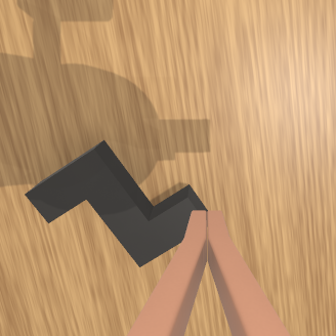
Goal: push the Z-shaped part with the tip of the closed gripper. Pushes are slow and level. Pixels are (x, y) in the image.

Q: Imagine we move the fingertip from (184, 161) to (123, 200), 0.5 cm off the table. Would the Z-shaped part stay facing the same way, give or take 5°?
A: Yes.
